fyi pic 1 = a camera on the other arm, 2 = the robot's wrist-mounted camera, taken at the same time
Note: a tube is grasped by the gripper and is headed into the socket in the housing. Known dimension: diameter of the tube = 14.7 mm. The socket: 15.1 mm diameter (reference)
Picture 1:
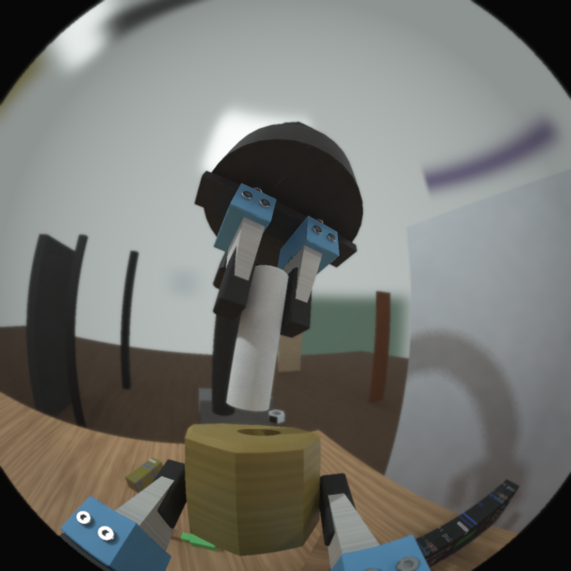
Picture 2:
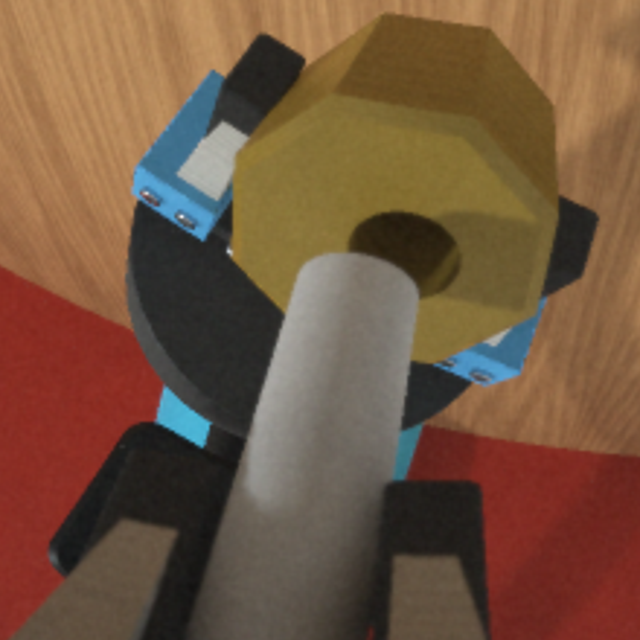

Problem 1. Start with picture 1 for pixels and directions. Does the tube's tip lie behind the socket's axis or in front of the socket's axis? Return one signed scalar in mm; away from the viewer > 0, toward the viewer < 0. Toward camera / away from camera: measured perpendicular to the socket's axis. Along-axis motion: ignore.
-1
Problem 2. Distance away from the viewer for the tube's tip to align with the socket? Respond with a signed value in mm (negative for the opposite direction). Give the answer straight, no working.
1
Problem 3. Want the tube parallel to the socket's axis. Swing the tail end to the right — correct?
No
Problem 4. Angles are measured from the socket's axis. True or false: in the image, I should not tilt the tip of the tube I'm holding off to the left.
True
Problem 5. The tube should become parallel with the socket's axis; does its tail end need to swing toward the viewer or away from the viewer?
Away
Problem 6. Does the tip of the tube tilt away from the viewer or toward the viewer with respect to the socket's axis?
Away
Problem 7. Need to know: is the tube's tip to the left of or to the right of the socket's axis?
Left
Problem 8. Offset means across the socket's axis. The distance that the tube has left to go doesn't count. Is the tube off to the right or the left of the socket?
It's off to the left.
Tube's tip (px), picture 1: [247, 405]
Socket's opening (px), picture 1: [259, 432]
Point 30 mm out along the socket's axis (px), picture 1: [261, 350]
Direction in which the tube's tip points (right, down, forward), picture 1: [-0.14, 0.93, -0.35]
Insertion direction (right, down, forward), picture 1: [0.00, 0.86, -0.51]
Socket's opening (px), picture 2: [403, 257]
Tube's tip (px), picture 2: [357, 291]
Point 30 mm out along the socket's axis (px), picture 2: [356, 414]
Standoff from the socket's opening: 10 mm
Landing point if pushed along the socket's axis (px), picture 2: [372, 249]
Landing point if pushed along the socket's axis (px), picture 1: [247, 431]
